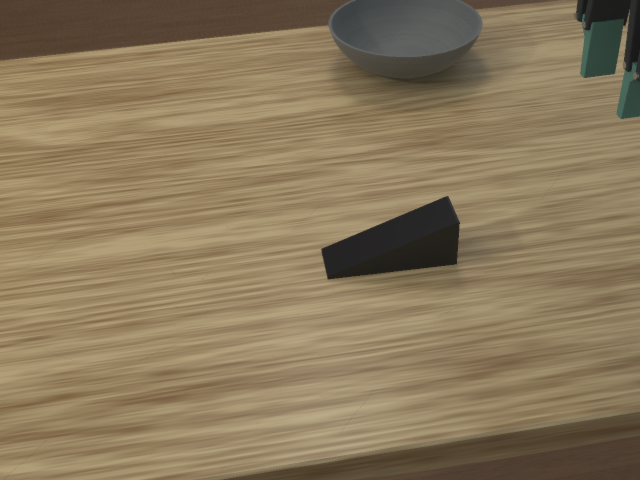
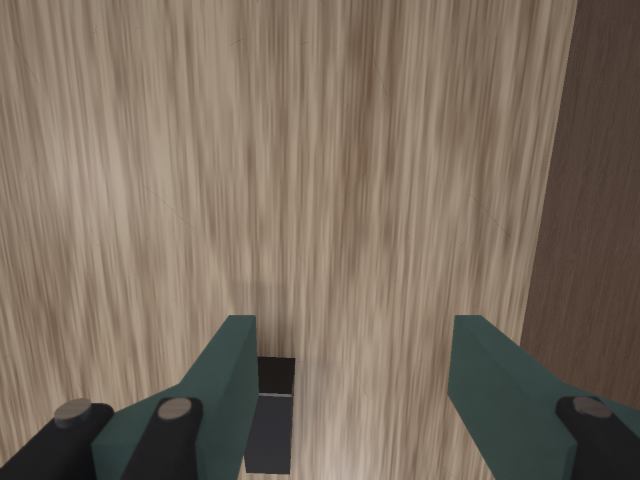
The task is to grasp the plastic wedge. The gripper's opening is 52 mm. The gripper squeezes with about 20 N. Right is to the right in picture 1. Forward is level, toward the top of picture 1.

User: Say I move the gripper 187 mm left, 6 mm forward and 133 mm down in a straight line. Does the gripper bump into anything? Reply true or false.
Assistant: false
